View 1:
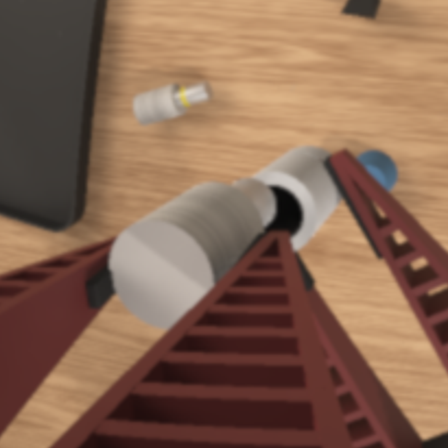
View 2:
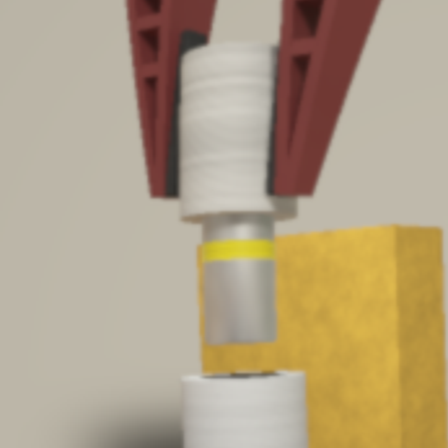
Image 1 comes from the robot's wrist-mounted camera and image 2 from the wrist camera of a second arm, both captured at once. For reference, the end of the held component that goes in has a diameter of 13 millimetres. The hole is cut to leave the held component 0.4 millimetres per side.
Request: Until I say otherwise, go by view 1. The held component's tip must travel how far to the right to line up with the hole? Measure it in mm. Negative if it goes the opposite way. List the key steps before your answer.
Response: Tip at (251, 202), hole at (274, 213)
Gap along the axis ≈ 5.5 mm
Pushed straight in, it lands at (258, 197)
Its miss has a component of 15.8 px to the left
Scale that way ≈ 3.81 px/mm
Offset = 15.8 / 3.81 = 4.1 mm
So: 4.1

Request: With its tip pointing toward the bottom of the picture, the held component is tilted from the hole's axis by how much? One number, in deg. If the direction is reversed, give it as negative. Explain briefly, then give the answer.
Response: Tip at (251, 202)
50 mm back along its center line: (163, 273)
If it were straight, that would be at (163, 273)
The difference has a component of 0.0 px toward the bottom of the picture
At about 5.16 px/mm, that's 0.0 / 5.16 = 0.0 mm
Its rear end leans asin(0.0 / 50) = 0° that way
So: 0

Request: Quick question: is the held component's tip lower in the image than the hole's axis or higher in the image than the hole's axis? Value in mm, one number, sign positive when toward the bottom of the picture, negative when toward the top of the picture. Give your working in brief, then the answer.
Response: Tip at (251, 202), hole at (274, 213)
Gap along the axis ≈ 5.5 mm
Pushed straight in, it lands at (258, 197)
Its miss has a component of 15.7 px toward the top of the picture
Scale that way ≈ 3.88 px/mm
Offset = 15.7 / 3.88 = 4.0 mm
So: -4.0
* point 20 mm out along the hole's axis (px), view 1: (248, 237)
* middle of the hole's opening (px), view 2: (242, 375)
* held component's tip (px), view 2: (241, 343)
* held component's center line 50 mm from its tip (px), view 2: (239, 67)
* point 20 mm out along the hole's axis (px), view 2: (239, 258)
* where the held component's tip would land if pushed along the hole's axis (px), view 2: (242, 373)
